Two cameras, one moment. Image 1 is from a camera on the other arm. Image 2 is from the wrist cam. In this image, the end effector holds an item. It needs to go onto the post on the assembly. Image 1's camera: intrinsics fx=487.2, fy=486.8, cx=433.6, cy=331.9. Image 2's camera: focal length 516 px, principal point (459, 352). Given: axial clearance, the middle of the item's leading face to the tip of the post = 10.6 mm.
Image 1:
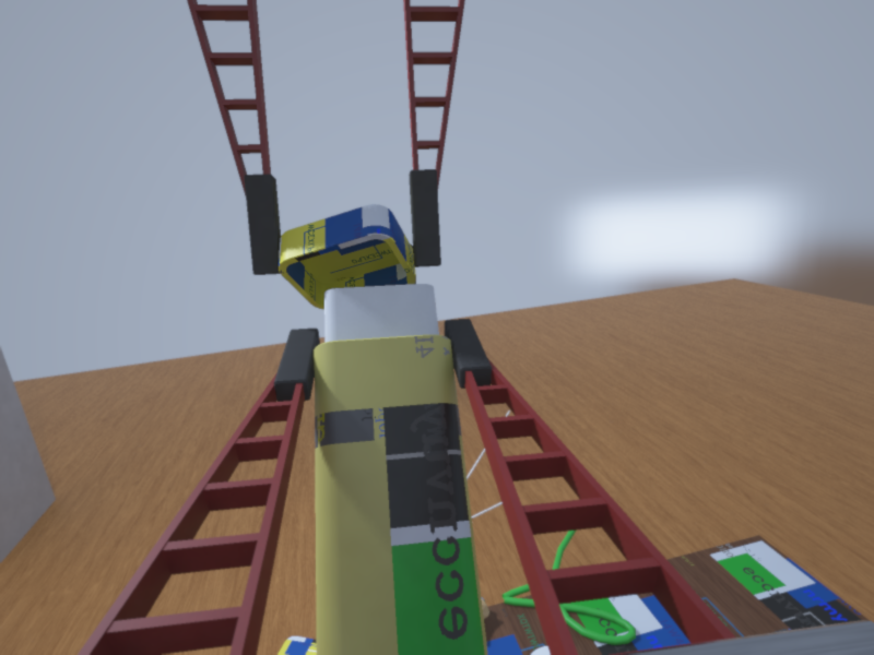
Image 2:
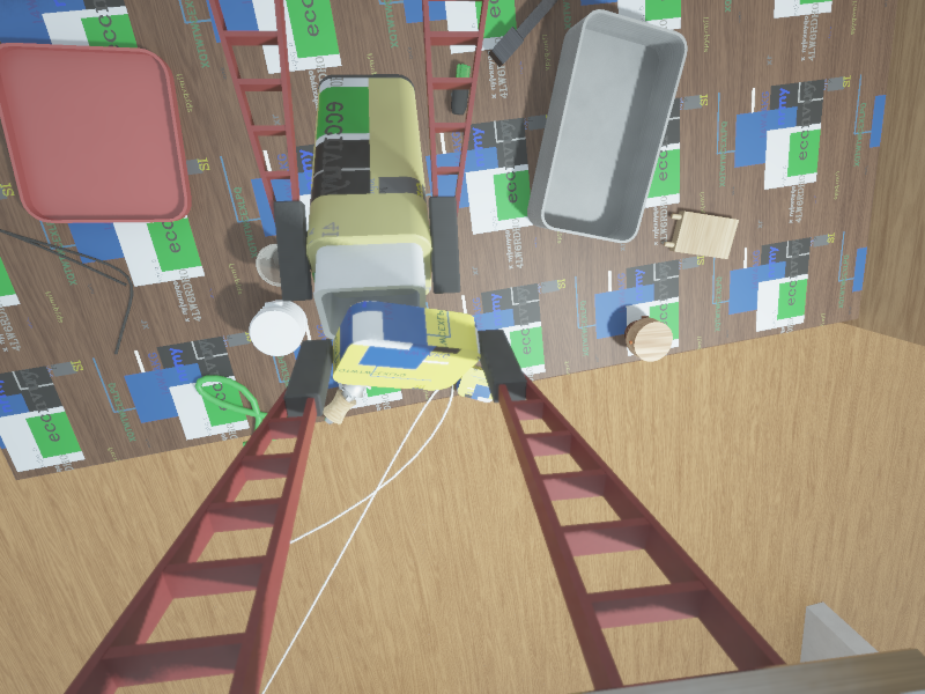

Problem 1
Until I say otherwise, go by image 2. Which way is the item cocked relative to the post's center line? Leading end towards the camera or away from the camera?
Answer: towards
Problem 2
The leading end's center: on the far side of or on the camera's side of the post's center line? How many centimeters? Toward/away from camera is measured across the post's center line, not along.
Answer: camera's side, 0.3 cm
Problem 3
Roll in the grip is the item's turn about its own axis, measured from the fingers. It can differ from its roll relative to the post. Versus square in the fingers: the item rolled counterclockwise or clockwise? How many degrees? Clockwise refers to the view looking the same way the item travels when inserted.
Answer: clockwise, 20.7°
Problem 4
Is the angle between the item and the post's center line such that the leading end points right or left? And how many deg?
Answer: left, 0.3°
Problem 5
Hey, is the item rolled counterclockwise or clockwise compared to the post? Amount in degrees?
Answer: clockwise, 20.7°
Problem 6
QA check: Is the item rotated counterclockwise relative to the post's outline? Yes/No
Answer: No
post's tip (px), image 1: (380, 304)
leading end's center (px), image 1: (350, 275)
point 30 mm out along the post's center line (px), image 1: (376, 232)
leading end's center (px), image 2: (404, 332)
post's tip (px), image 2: (373, 313)
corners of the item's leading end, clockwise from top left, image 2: (353, 297), (483, 315), (442, 359), (329, 348)
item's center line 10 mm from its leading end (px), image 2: (405, 359)
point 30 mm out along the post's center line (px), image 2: (375, 389)
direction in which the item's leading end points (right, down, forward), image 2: [-0.10, -0.90, 0.43]
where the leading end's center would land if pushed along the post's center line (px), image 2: (402, 307)
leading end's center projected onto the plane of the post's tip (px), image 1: (351, 302)
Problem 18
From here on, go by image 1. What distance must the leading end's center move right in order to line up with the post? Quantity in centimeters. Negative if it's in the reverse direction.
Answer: 1.0
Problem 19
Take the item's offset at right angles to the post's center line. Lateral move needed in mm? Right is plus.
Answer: 10 mm
